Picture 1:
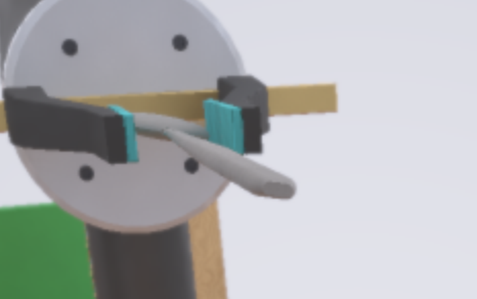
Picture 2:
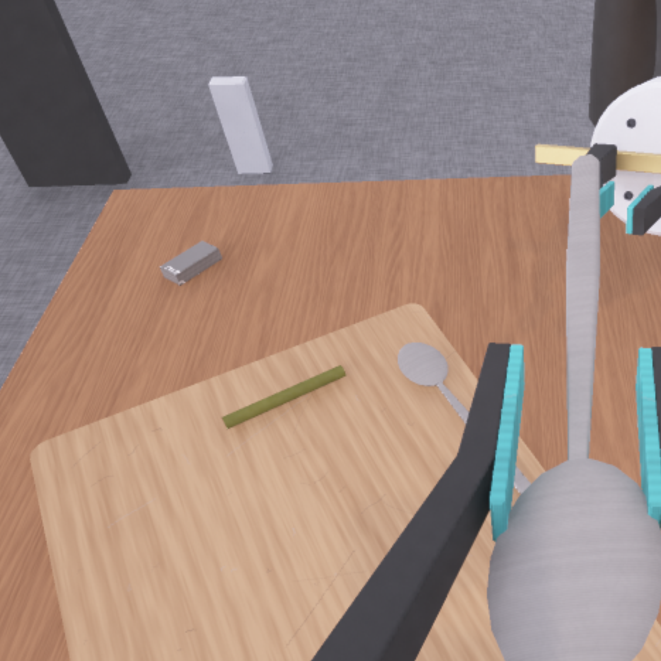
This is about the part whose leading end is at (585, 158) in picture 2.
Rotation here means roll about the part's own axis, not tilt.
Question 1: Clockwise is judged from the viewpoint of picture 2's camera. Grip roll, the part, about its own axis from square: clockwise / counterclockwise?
counterclockwise

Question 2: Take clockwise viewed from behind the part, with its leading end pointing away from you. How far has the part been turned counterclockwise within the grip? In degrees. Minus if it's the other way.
12

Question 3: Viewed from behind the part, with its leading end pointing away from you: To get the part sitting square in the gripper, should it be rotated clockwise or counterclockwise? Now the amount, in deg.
clockwise, 12 deg

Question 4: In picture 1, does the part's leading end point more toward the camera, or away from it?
toward
